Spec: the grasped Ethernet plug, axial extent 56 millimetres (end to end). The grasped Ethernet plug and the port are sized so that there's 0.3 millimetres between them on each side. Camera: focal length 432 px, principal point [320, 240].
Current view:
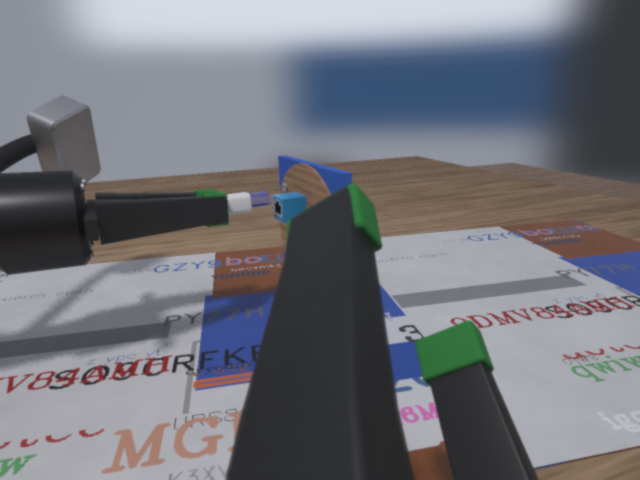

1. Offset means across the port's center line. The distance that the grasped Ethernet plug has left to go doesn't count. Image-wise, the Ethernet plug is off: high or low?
High
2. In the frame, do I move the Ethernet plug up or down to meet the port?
down
